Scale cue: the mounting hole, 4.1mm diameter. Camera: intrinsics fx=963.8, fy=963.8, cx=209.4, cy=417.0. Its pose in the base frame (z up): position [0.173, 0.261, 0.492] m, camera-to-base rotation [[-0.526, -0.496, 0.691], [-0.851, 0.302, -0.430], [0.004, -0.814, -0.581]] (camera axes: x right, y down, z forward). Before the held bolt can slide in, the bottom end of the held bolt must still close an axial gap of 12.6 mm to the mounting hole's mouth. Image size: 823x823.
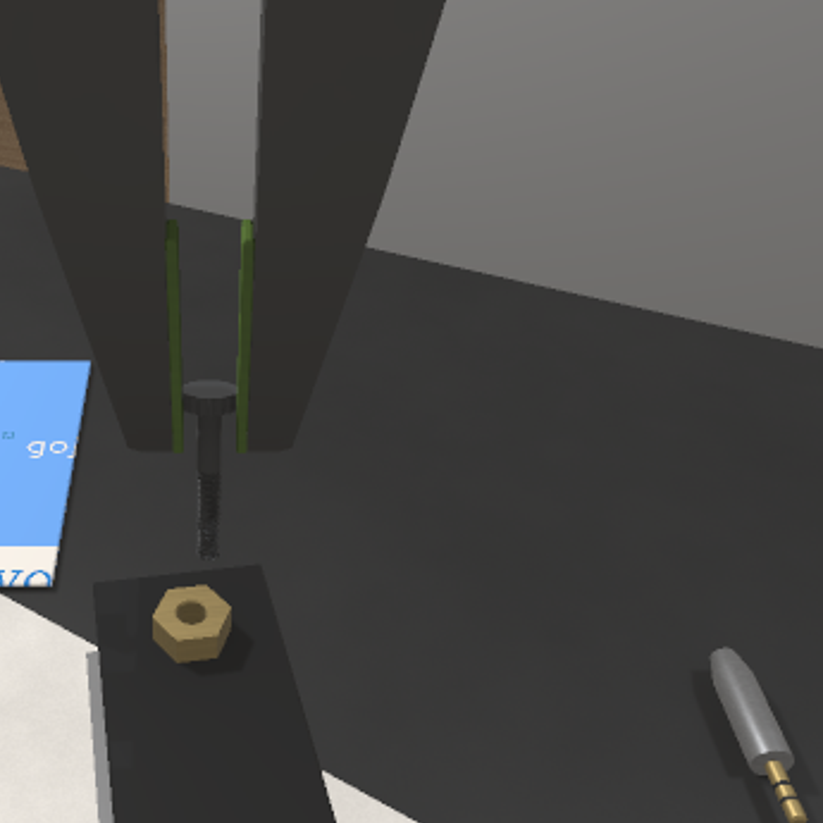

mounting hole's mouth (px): x=191, y=611
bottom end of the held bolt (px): x=207, y=555
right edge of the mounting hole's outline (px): x=206, y=611
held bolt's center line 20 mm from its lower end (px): x=209, y=406
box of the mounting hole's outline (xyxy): [177, 601, 206, 623]
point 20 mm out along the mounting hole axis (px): x=190, y=499
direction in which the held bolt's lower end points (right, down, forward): [-0.01, 0.94, 0.33]
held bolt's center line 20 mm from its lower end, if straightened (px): x=208, y=428
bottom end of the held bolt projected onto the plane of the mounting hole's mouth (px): x=207, y=623
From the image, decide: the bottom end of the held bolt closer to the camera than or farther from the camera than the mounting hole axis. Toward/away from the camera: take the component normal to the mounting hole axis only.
closer
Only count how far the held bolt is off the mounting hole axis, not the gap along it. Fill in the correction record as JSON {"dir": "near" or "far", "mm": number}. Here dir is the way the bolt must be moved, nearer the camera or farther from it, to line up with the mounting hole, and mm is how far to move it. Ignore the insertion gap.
{"dir": "far", "mm": 2.1}
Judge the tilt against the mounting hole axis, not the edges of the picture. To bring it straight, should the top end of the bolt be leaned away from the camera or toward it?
Lean it 16 degrees toward the camera.
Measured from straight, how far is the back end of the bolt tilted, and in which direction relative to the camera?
16°, away from the camera
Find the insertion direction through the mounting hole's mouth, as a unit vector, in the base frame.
[0.00, 0.00, -1.00]
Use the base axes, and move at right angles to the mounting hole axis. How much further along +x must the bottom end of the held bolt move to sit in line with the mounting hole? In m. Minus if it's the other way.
0.0029
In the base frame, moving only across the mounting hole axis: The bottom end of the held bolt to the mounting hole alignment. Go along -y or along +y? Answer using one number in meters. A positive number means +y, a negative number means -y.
0.0007
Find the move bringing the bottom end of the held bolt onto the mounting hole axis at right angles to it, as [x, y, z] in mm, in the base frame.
[2.9, 0.7, 0.0]
